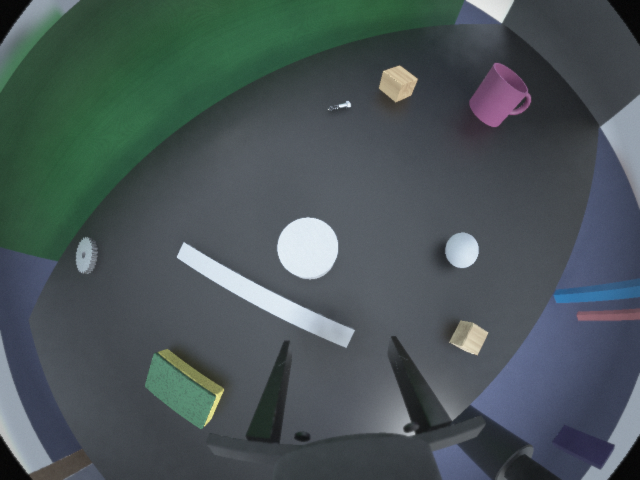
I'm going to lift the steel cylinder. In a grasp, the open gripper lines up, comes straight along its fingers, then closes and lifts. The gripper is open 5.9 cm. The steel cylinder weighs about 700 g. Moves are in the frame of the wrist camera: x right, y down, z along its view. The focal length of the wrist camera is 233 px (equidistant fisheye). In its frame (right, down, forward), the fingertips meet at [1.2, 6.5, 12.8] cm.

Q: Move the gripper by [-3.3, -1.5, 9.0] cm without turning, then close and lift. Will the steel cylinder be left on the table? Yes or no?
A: Yes

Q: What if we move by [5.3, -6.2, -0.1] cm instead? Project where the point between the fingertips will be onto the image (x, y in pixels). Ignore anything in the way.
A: [430, 244]

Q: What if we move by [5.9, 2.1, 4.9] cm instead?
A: [403, 341]

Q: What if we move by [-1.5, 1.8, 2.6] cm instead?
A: [315, 354]

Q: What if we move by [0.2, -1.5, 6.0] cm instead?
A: [337, 300]

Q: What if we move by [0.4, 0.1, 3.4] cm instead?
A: [341, 329]

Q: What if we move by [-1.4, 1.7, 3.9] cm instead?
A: [317, 345]

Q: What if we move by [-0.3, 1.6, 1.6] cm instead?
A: [334, 359]
